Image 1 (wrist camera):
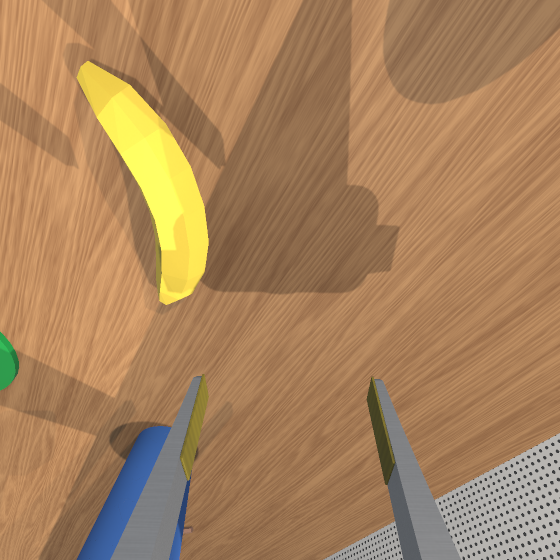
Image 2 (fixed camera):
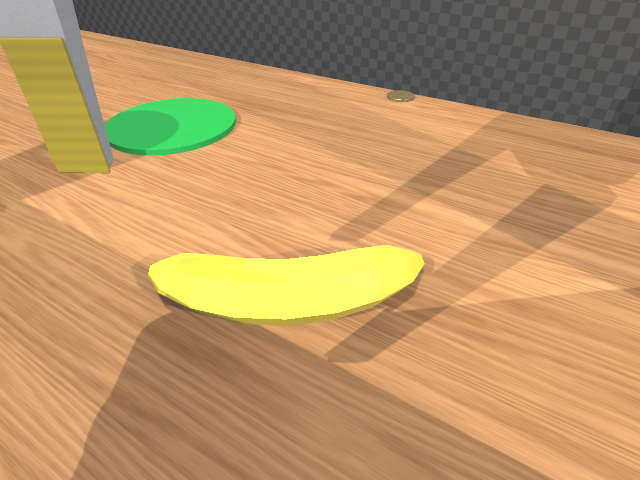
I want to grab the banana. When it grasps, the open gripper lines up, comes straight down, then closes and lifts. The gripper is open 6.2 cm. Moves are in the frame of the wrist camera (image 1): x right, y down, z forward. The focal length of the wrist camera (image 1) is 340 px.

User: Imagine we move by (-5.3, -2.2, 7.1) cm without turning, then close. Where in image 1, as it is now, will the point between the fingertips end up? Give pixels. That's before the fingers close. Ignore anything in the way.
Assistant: (195, 312)

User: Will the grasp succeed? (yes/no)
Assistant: no

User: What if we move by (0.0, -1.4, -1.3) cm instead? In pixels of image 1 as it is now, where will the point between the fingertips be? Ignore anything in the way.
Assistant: (288, 357)

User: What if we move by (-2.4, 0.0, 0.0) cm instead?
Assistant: (223, 386)

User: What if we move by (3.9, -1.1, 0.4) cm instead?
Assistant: (385, 356)

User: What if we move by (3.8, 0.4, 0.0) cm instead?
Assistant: (386, 398)

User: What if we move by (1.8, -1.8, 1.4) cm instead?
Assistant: (328, 334)

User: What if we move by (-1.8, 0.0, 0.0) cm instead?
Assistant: (240, 386)

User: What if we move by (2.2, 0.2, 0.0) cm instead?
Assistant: (345, 392)

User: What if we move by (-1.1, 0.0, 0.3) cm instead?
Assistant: (258, 384)
